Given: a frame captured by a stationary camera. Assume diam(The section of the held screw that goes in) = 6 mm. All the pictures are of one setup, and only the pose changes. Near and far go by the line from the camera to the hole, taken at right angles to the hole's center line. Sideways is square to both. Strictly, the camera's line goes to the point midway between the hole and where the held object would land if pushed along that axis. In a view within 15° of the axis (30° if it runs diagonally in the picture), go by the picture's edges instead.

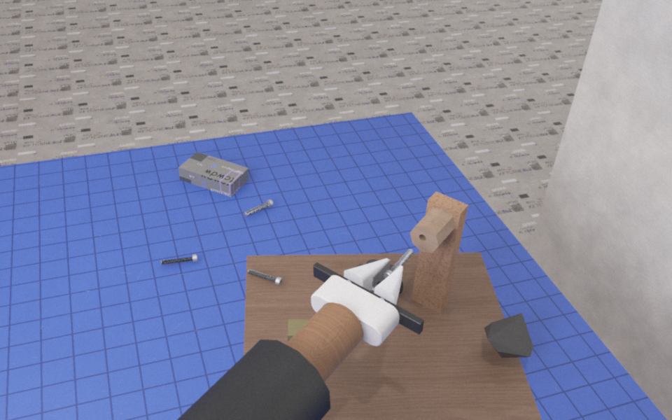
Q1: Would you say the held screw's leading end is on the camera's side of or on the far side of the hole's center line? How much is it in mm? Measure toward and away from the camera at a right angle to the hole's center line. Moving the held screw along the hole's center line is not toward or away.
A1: 1.6 mm to the camera's side
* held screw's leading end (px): [411, 251]
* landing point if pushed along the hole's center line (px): [424, 237]
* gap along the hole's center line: 25.2 mm

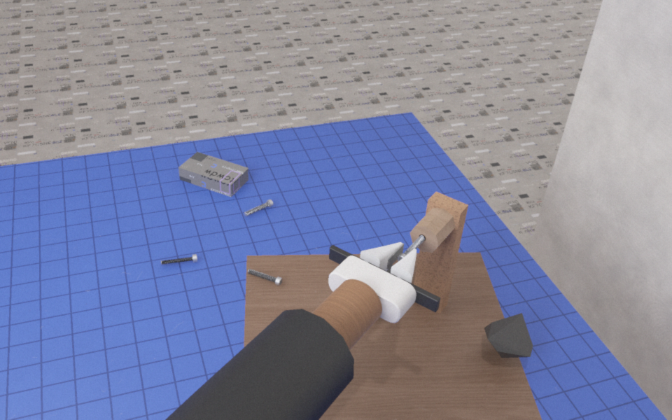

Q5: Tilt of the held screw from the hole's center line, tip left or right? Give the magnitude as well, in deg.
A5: 0.0°

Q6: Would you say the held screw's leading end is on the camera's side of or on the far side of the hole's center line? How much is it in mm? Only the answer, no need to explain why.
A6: 0.0 mm
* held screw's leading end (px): [422, 237]
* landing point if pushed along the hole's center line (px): [422, 237]
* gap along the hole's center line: 0.1 mm

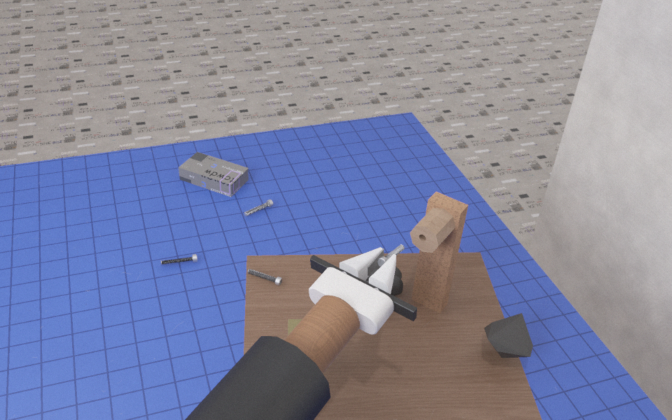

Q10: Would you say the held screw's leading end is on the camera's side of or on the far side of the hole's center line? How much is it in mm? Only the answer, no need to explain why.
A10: 20.0 mm to the far side
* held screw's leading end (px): [401, 247]
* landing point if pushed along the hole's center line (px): [406, 242]
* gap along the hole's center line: 8.8 mm

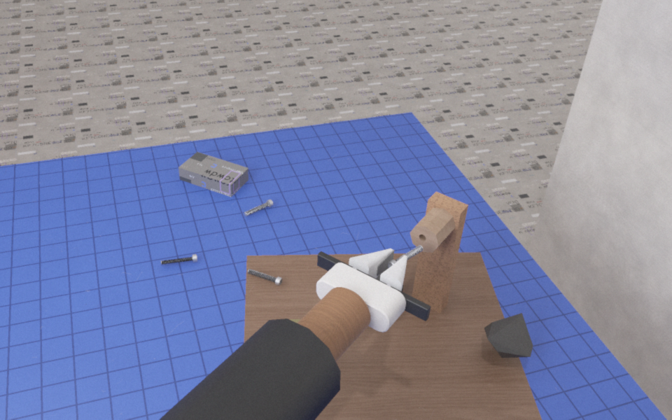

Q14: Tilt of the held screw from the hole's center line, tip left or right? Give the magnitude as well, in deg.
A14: 11.7° right

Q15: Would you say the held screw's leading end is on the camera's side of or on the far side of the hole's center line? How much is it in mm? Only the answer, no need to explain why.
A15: 8.1 mm to the camera's side
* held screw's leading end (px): [420, 248]
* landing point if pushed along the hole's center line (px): [430, 237]
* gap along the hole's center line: 19.7 mm

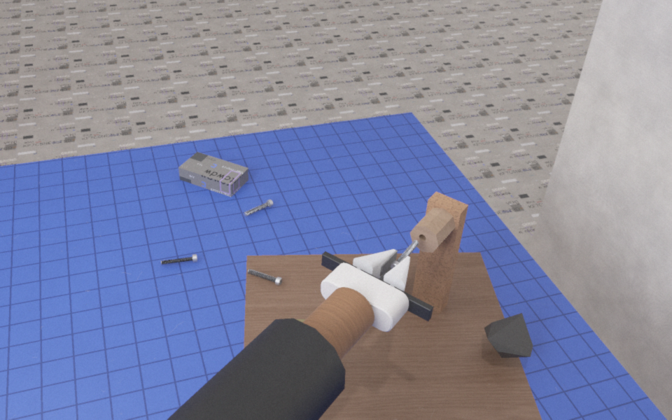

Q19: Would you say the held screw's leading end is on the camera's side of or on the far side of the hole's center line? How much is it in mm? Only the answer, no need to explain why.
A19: 0.2 mm to the camera's side
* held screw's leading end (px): [416, 242]
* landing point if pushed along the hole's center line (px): [421, 236]
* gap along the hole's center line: 10.6 mm

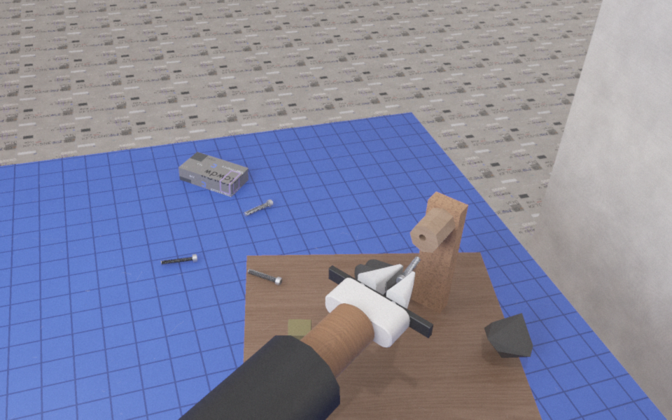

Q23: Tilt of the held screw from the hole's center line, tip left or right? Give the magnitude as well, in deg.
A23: 3.0° left

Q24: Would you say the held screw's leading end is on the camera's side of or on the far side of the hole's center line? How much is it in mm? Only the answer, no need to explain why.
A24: 18.8 mm to the far side
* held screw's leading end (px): [417, 259]
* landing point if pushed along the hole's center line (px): [421, 255]
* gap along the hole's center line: 6.9 mm
